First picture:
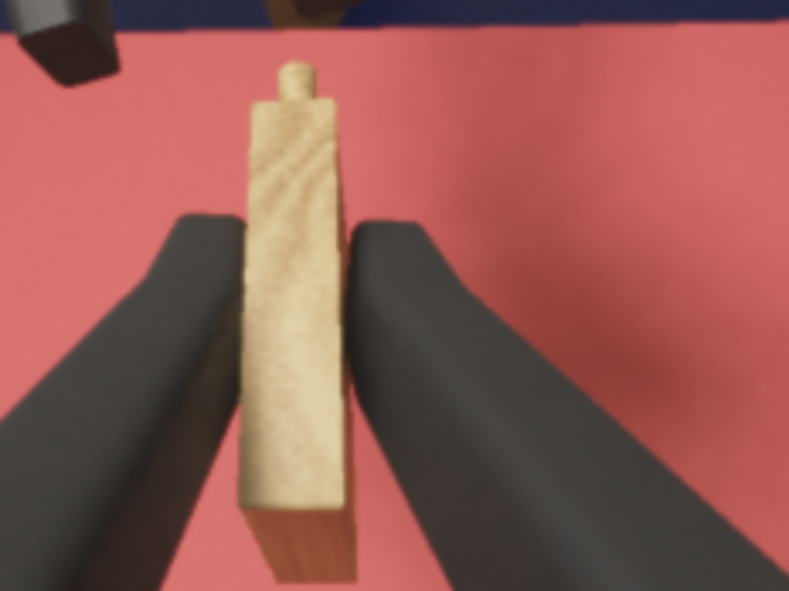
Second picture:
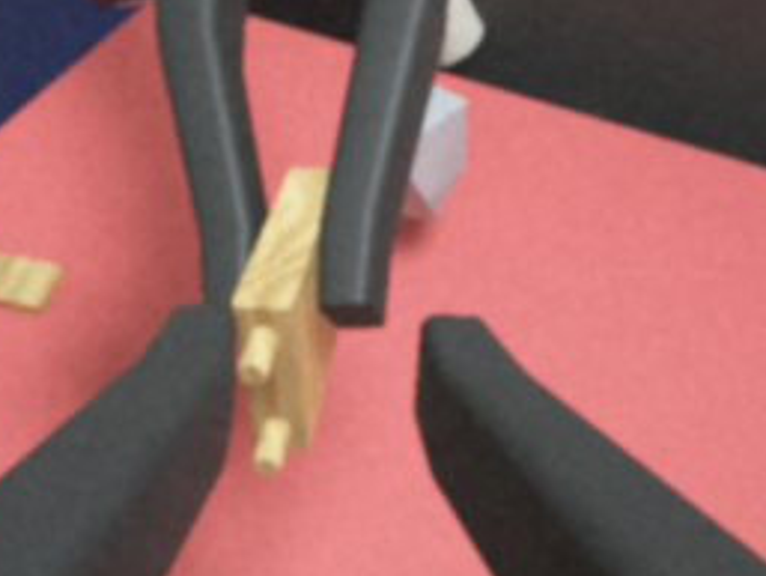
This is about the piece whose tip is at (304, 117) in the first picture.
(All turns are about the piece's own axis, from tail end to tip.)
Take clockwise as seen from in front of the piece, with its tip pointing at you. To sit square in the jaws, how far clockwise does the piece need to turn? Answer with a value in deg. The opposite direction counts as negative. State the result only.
-8
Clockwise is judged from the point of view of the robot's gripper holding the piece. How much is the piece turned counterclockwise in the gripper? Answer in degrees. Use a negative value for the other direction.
8
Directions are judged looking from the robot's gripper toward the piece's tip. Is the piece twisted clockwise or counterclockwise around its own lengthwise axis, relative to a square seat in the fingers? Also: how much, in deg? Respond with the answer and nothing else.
Counterclockwise, 8 degrees
